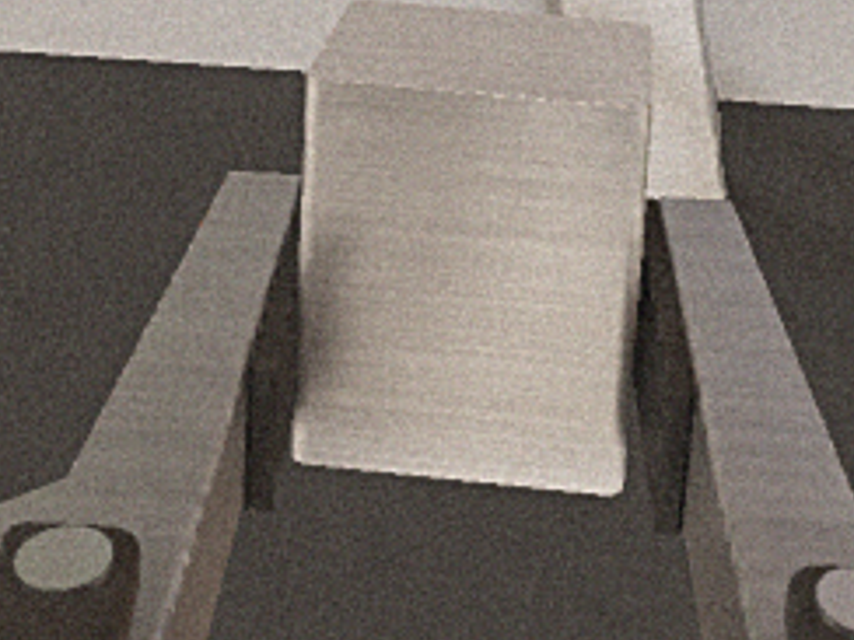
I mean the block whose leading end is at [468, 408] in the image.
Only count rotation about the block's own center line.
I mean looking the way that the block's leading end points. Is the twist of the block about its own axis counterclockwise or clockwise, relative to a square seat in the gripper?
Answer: Clockwise

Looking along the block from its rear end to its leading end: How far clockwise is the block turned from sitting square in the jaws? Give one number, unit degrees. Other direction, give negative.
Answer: 5

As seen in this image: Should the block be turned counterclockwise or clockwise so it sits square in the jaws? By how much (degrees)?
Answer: 5 deg counterclockwise

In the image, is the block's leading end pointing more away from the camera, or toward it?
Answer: Away
